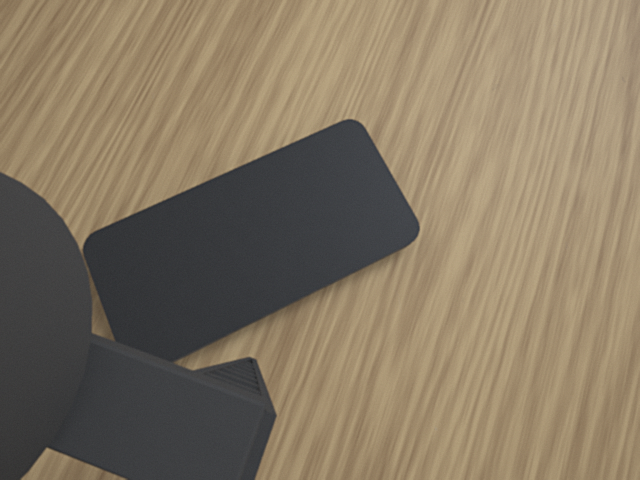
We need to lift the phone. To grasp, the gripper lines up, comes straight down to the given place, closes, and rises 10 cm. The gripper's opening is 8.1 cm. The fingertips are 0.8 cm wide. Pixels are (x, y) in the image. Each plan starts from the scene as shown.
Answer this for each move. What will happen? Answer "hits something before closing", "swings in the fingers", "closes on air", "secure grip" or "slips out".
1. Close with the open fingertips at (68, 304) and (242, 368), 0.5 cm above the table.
slips out
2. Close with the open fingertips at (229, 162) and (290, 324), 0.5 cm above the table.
secure grip
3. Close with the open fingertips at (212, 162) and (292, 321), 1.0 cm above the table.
closes on air
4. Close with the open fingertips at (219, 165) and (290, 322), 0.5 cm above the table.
secure grip
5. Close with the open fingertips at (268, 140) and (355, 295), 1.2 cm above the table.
closes on air
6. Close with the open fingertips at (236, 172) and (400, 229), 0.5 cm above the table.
hits something before closing
